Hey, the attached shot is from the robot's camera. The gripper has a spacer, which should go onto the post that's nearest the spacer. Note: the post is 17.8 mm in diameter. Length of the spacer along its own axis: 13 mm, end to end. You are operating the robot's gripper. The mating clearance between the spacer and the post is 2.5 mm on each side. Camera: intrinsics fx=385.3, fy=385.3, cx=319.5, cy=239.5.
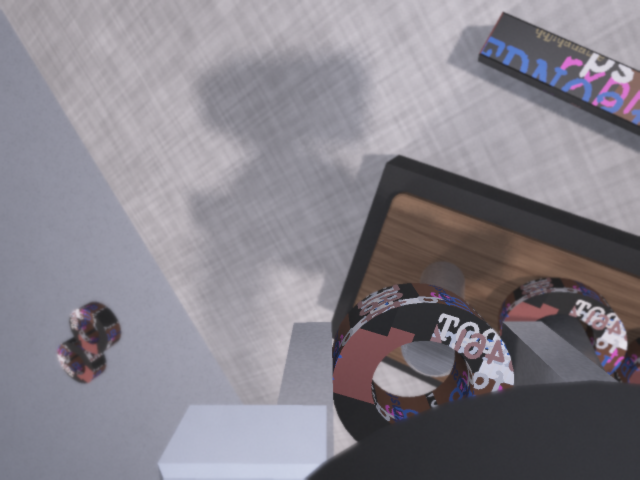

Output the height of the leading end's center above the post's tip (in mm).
15 mm

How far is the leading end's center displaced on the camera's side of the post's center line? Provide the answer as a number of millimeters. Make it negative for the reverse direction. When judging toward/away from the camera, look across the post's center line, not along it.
8

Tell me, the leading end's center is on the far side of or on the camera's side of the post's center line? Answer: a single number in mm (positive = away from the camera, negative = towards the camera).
-8

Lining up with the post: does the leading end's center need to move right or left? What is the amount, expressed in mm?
Right, 5 mm

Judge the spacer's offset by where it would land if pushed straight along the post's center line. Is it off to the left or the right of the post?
left

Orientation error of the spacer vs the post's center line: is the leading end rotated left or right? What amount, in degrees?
Left, 18°

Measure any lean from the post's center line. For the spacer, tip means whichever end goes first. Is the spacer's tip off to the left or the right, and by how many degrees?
The left, 18°

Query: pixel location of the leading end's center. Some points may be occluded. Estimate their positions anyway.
(410, 357)

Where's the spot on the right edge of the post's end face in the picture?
(454, 361)

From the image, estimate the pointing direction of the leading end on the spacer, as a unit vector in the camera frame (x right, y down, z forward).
[0.02, -0.21, 0.98]

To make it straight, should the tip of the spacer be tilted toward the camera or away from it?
The tip should be tilted 8° toward the camera.

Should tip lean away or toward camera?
toward

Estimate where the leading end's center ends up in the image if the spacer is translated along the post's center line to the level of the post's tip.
(417, 327)

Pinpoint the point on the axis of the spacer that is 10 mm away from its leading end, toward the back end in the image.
(418, 379)

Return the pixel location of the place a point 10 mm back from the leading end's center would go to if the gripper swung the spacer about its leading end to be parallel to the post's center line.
(404, 381)

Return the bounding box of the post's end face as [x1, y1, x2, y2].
[406, 334, 455, 375]

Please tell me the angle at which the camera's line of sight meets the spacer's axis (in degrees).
31°

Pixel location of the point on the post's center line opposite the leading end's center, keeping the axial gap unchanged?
(425, 387)
